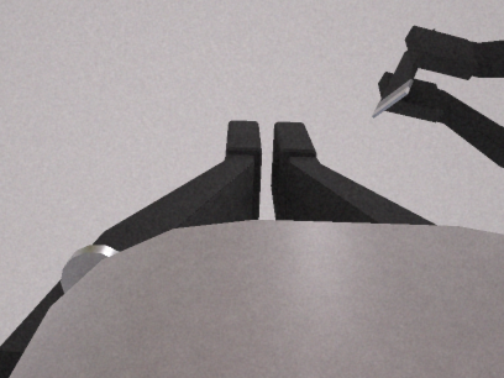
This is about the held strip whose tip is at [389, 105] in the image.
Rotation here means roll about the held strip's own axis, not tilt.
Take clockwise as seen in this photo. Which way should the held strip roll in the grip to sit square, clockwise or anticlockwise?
Anticlockwise

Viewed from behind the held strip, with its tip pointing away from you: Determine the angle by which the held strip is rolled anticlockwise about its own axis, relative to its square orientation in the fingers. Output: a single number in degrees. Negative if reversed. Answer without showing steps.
19
